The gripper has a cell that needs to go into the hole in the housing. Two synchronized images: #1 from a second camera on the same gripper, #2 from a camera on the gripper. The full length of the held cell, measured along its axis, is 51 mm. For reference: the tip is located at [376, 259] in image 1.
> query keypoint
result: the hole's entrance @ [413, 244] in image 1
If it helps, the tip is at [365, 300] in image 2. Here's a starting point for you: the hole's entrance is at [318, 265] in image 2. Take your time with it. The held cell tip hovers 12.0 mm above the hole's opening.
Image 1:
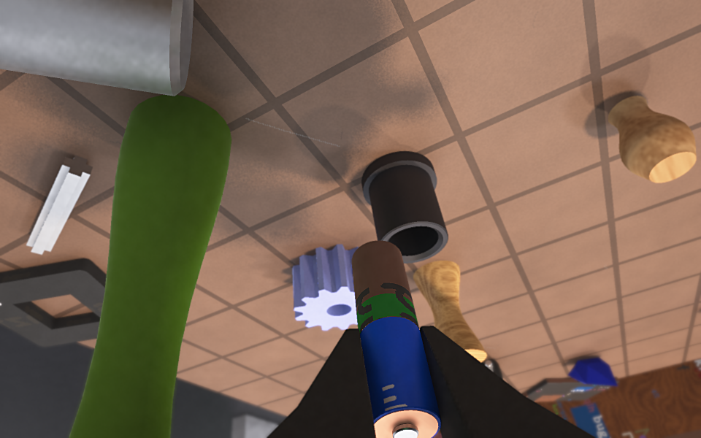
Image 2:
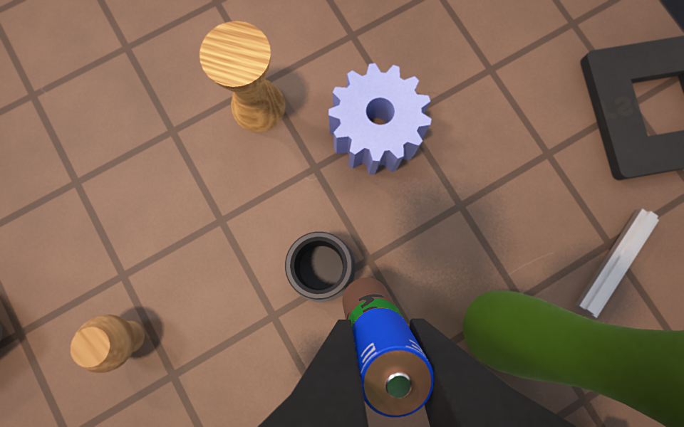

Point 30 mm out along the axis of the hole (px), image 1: [435, 331]
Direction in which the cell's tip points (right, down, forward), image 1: [-0.06, -0.57, 0.82]
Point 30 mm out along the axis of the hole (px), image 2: [314, 260]
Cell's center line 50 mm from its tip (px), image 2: [397, 383]
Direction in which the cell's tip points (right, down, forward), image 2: [-0.07, -0.11, 0.99]
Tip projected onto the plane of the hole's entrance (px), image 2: [363, 298]
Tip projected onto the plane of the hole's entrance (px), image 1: [370, 226]
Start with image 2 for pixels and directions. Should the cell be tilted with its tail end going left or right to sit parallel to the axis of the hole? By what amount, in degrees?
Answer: Left, 3.1°
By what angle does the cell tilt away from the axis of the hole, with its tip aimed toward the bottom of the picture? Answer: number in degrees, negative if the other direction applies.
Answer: -15.6
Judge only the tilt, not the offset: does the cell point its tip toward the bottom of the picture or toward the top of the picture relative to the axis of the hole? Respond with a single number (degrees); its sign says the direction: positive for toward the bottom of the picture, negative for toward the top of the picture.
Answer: -15.6
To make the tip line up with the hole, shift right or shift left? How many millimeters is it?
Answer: Left, 14.8 mm
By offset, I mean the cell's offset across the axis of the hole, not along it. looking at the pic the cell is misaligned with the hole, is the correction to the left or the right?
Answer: to the left
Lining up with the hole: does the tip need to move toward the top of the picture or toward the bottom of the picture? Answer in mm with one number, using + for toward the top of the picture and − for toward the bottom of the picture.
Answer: 11.1
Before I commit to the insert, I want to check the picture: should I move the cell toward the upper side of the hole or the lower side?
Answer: Move it toward the upper side in the picture.
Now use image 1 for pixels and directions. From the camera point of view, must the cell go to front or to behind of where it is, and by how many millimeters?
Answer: To behind, 14.2 mm
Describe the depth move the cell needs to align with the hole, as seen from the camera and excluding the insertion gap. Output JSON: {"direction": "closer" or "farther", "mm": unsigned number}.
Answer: {"direction": "farther", "mm": 14.2}
